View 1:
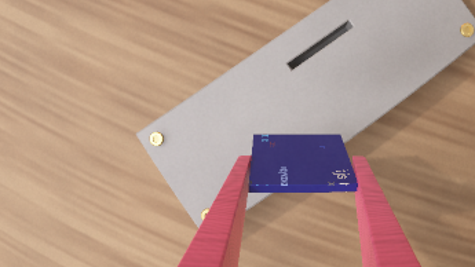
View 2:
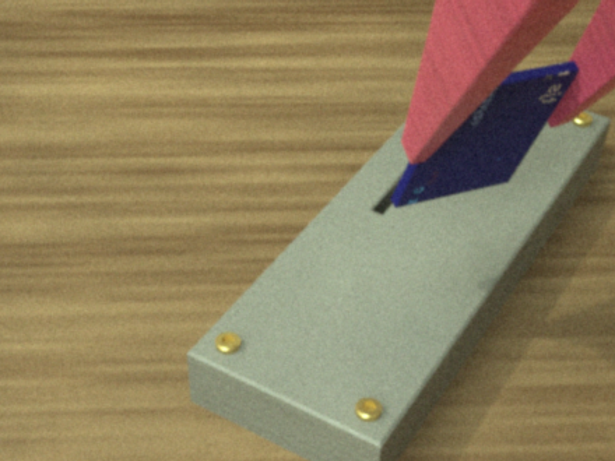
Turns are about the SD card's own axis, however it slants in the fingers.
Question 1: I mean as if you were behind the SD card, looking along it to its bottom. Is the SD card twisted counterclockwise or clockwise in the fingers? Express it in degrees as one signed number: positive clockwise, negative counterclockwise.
1

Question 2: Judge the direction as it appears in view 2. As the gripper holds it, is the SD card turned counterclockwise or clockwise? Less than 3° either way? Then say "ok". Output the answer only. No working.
ok

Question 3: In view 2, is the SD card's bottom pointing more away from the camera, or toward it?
Away

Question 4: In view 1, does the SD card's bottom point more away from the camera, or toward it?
Away
